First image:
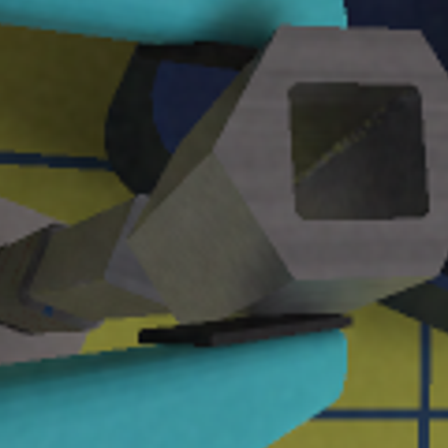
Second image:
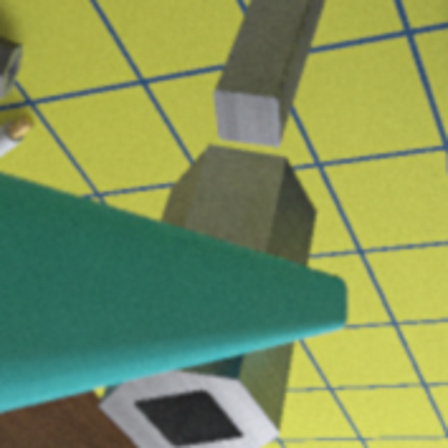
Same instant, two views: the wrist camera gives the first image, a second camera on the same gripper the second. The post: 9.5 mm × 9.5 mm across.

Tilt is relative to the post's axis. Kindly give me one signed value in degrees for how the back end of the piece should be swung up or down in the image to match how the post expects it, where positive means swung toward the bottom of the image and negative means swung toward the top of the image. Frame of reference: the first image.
+6°
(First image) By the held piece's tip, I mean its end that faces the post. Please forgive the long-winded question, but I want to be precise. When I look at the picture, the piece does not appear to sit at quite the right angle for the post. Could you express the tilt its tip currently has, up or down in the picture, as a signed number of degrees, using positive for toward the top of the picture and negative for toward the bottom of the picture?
-6°
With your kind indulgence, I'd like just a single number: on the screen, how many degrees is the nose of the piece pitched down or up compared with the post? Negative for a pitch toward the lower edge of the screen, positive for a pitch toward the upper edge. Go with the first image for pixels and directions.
-6°
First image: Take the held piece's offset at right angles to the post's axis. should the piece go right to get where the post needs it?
no
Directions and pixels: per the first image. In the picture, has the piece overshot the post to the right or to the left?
It has overshot to the right.
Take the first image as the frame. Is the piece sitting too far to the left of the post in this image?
No
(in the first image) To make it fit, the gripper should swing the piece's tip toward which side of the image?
Left
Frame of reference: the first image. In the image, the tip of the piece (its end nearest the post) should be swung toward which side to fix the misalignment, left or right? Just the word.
left
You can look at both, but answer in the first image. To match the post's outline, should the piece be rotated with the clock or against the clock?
with
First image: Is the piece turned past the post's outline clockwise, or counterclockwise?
counterclockwise
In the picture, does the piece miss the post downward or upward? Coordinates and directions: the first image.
It misses upward in the picture.
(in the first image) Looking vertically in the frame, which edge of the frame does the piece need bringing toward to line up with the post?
The bottom edge
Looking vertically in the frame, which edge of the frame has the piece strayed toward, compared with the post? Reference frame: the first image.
The top edge
